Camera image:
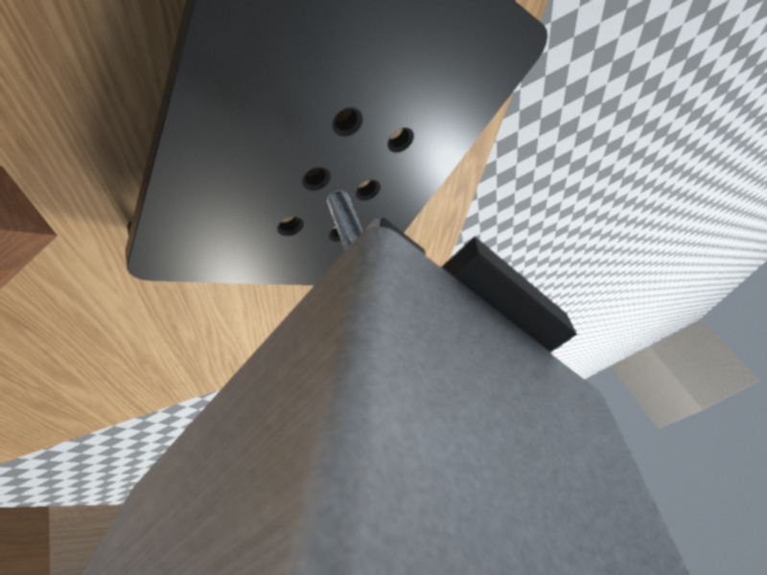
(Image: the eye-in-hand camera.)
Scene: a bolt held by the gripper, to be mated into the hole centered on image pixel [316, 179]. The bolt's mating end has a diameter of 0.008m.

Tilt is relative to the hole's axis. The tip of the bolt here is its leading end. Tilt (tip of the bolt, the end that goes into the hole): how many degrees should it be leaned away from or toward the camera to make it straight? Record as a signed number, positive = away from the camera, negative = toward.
-7.2°

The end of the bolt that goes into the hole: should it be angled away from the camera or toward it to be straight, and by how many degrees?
Toward the camera, 7.2°

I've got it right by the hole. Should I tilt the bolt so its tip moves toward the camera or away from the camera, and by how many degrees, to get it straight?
Tip toward the camera, 7.2°

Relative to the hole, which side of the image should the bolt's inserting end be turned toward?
Left

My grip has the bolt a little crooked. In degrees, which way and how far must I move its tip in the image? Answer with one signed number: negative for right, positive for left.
4.5°

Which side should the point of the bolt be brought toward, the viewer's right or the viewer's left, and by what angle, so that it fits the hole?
The viewer's left, 4.5°

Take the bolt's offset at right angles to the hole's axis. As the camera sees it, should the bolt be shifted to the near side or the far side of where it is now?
the far side
